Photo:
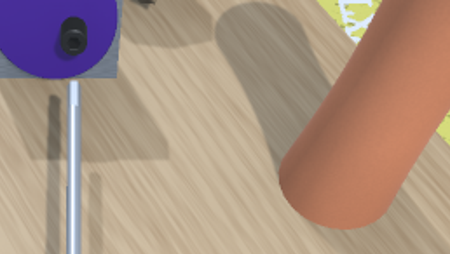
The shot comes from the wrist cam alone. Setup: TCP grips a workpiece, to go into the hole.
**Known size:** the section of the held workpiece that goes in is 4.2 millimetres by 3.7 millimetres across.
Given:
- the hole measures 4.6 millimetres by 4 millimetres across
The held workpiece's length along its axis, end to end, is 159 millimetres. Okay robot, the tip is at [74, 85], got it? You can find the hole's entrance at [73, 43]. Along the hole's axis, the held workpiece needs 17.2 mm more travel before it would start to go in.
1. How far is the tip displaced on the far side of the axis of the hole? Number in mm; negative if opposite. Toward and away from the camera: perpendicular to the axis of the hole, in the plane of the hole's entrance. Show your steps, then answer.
Tip at [74, 85], hole at [73, 43]
Gap along the axis ≈ 17.2 mm
Pushed straight in, it lands at [74, 43]
Its miss has a component of 0.0 px farther from the camera
Scale that way ≈ 2.97 px/mm
Offset = 0.0 / 2.97 = 0.0 mm
=> 0.0
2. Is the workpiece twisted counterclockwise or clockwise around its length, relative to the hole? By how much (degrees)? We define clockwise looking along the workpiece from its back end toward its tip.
Hard to tell from this view: probably between 26 degrees clockwise and 7 degrees counterclockwise. A closer look or another angle would help.
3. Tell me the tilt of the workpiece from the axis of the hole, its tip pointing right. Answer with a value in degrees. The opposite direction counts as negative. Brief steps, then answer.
Tip at [74, 85]
50 mm back along its center line: [73, 222]
If it were straight, that would be at [73, 221]
The difference has a component of 0.1 px right
At about 3.51 px/mm, that's 0.1 / 3.51 = 0.0 mm
Its back end leans asin(0.0 / 50) = 0° that way
=> 0
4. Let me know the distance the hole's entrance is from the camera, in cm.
21.1 cm
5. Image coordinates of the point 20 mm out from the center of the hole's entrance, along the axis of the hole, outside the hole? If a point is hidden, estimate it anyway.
[73, 92]
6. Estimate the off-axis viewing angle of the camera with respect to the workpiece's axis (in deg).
42 degrees
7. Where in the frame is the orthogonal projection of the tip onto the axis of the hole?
[73, 85]
